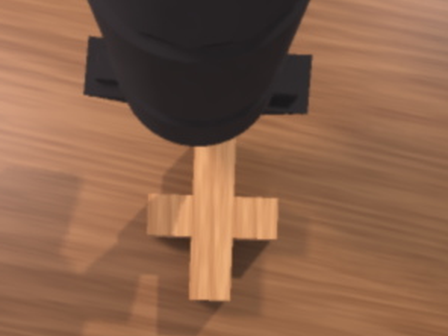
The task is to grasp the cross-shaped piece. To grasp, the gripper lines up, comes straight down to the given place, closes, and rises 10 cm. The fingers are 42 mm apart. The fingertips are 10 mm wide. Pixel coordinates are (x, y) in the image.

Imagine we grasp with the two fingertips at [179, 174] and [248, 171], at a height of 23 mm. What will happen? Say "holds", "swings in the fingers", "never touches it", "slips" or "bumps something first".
holds
